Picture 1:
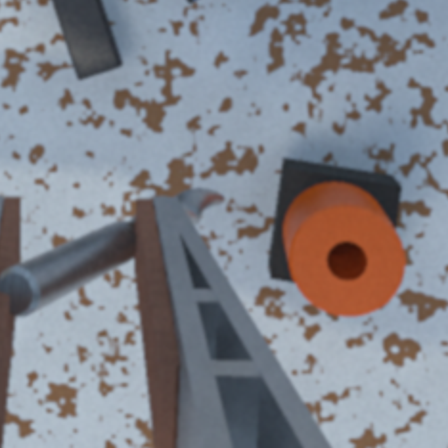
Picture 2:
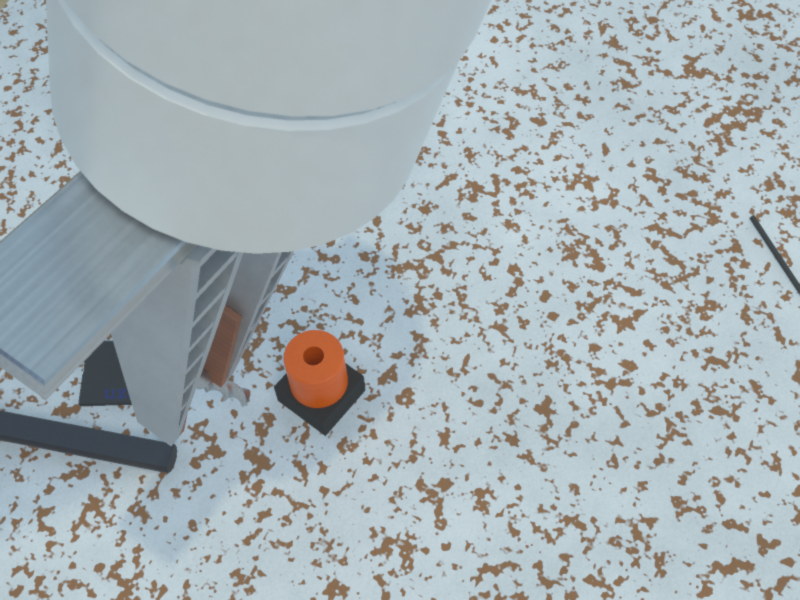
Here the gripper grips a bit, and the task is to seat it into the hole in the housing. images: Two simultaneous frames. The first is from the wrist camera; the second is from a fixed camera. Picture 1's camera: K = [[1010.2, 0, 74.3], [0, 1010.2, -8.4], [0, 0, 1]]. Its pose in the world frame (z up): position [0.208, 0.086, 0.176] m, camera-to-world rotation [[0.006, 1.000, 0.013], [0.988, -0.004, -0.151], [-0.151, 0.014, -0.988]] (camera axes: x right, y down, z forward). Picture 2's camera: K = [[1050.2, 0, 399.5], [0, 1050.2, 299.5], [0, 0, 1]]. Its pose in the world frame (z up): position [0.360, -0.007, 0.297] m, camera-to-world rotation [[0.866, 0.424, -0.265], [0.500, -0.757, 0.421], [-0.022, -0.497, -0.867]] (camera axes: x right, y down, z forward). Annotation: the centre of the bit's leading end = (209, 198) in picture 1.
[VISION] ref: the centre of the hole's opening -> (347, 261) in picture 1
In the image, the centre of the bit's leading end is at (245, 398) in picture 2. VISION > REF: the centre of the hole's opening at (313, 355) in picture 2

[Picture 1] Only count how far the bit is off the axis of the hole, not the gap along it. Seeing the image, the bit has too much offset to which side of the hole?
The left

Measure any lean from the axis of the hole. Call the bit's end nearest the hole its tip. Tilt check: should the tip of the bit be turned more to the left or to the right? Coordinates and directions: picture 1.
left

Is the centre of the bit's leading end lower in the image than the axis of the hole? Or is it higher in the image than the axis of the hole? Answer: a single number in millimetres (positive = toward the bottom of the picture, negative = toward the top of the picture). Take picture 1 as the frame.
-10.0

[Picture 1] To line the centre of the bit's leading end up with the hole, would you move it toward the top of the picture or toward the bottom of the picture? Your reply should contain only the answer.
Down

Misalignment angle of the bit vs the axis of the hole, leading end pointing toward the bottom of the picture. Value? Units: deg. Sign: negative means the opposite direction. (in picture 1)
1

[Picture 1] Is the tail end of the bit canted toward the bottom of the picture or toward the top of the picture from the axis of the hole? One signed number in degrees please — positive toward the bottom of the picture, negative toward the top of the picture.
-1
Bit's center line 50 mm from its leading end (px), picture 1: (72, 265)
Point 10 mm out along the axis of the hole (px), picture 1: (354, 278)
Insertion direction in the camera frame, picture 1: [0.15, -0.01, 0.99]
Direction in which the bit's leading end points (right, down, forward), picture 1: [0.46, 0.01, 0.89]
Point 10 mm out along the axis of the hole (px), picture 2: (310, 341)
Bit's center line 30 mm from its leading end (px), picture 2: (208, 382)
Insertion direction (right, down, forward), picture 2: [0.02, 0.50, 0.87]
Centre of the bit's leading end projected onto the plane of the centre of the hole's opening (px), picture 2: (246, 399)
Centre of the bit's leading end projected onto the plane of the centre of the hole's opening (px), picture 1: (209, 197)

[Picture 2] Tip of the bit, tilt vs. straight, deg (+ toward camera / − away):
-12°

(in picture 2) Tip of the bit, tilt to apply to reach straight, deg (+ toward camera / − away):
12°
